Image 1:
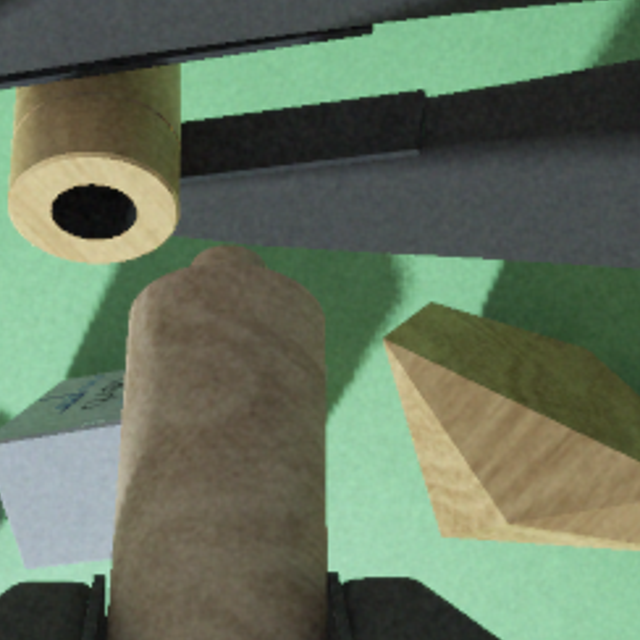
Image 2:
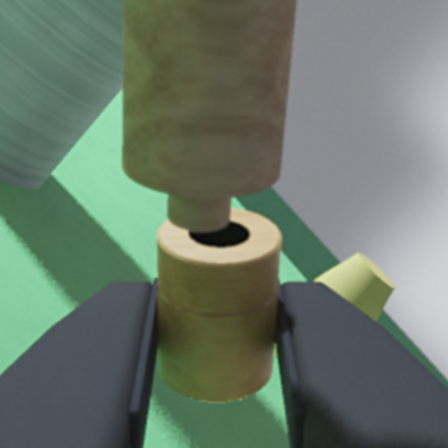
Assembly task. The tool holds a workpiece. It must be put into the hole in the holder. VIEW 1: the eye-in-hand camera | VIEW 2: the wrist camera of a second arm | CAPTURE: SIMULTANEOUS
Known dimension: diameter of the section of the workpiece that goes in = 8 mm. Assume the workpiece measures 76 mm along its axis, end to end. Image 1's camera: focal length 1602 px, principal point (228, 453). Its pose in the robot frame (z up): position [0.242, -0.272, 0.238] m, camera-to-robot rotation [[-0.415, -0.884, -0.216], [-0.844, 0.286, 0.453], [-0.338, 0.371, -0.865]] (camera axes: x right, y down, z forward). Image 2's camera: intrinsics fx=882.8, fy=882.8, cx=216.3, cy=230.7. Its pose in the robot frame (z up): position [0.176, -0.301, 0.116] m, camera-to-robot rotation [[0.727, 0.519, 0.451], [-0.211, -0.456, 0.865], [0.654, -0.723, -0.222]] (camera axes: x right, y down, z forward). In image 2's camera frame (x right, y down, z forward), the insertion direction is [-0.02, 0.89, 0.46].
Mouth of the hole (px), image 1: (94, 212)
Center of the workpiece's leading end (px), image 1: (229, 269)
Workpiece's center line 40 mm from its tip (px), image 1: (217, 626)
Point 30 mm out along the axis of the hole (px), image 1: (84, 457)
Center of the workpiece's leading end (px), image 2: (198, 218)
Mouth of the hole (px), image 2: (219, 233)
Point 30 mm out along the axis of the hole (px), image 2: (225, 27)
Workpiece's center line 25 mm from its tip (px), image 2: (209, 19)
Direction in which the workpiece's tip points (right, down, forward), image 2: [-0.06, 0.90, 0.44]
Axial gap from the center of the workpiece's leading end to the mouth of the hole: 9.3 mm
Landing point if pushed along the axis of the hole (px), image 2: (197, 282)
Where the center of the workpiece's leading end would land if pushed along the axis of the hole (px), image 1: (227, 198)
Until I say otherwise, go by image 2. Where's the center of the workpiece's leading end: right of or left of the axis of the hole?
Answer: Left
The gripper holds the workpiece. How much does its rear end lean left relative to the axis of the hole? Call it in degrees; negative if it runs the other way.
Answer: -1.9
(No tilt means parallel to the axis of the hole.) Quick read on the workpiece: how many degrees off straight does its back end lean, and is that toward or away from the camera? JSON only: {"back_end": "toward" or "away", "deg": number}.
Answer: {"back_end": "away", "deg": 1.7}
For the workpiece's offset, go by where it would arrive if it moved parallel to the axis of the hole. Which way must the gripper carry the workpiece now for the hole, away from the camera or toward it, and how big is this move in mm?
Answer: Away from the camera, 13.9 mm.
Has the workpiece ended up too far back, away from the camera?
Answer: No
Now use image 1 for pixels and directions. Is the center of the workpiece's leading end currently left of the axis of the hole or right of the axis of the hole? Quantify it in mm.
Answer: Right, 14.0 mm
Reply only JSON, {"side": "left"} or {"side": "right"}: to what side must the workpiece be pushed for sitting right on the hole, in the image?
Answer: {"side": "left"}
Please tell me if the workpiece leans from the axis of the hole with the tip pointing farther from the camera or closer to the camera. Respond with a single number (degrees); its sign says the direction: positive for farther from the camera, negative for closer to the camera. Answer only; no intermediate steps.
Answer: 1.1
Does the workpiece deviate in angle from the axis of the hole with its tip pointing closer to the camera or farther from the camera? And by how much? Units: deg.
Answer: Farther, 1.1 degrees
